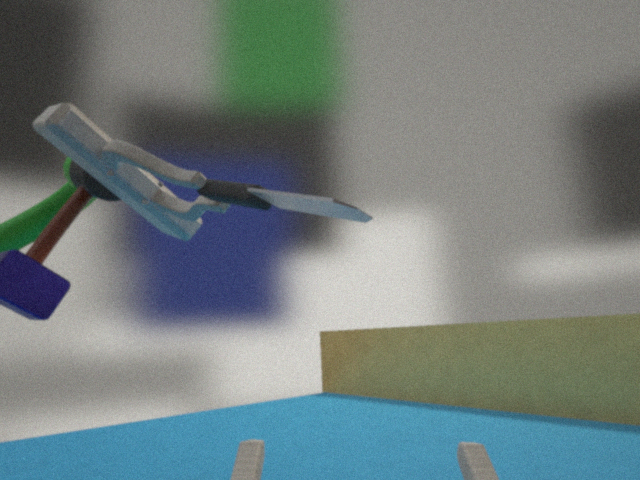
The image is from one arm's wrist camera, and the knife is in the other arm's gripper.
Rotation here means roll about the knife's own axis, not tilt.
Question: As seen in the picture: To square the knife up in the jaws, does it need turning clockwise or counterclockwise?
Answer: clockwise
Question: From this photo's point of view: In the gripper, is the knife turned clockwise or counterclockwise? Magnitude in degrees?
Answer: counterclockwise, 16.6°
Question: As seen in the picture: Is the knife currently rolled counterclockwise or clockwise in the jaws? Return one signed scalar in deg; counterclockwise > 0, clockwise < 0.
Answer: 16.6
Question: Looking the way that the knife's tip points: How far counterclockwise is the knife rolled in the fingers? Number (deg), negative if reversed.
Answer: -16.6
